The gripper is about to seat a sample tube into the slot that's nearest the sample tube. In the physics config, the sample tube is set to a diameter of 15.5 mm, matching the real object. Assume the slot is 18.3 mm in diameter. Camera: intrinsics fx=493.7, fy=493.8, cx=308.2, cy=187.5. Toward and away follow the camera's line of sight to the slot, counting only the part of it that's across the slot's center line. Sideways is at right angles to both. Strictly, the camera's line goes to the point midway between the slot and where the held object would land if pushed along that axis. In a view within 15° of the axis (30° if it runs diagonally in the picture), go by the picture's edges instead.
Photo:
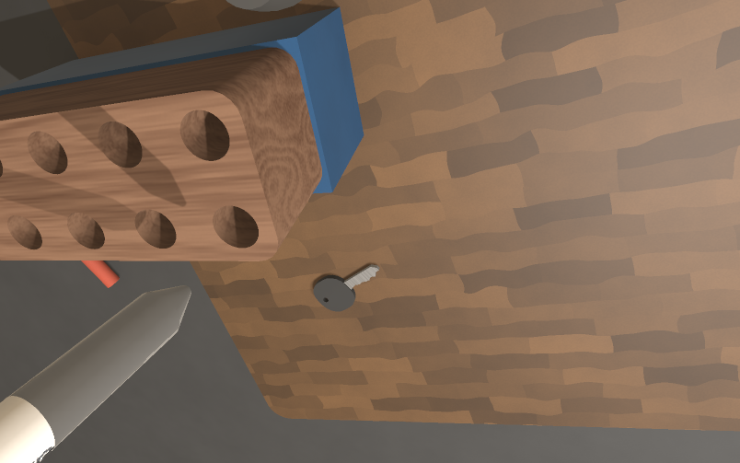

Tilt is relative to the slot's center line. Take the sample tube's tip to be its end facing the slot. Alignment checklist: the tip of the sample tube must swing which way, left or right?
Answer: left
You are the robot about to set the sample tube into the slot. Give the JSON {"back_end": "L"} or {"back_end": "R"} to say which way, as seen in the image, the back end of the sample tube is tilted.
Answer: {"back_end": "L"}
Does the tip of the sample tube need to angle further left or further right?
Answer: Further left
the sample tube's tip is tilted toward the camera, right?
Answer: no
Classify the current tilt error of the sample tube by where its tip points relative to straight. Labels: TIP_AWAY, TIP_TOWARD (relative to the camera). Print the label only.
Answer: TIP_AWAY
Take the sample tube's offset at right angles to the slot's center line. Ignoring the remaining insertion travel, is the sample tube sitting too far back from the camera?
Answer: Yes.
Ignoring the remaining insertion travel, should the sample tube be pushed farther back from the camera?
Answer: No.
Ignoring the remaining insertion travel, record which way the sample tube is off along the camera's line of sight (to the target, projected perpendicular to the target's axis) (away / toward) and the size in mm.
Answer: Away, 7.7 mm
